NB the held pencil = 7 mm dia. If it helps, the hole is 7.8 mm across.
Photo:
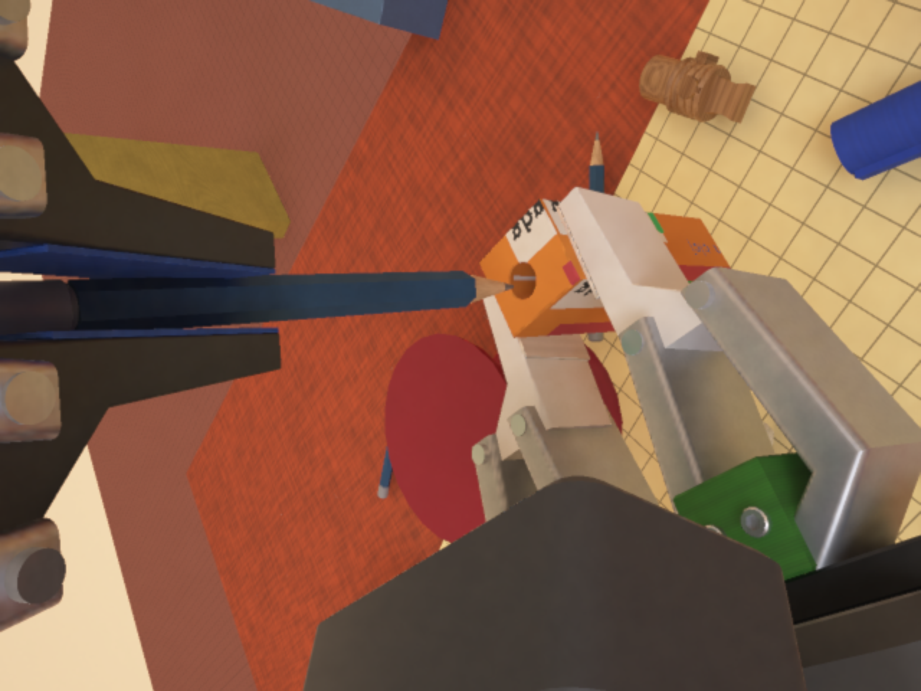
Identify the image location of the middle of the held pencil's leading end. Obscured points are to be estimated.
[512, 286]
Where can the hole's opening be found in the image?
[521, 280]
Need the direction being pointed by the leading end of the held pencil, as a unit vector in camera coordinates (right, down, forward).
[0.69, -0.09, 0.72]
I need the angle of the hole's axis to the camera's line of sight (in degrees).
45
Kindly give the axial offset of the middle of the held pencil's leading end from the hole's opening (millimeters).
2.5
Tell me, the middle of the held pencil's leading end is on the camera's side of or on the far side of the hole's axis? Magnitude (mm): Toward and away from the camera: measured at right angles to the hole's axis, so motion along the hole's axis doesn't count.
0.2 mm to the far side
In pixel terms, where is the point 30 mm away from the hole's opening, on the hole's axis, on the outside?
[405, 279]
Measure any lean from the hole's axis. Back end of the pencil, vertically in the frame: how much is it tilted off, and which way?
2°, down
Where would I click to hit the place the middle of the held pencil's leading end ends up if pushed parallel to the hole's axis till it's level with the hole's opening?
[521, 286]
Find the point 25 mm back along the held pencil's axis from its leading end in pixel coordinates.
[424, 290]
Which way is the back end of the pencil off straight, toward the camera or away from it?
Toward the camera, by 6°.
